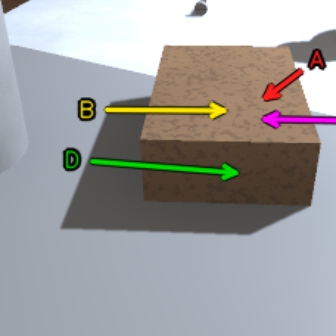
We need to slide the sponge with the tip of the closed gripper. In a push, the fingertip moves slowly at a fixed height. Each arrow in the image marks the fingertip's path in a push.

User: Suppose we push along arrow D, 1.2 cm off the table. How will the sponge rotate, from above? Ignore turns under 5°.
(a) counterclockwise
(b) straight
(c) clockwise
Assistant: a
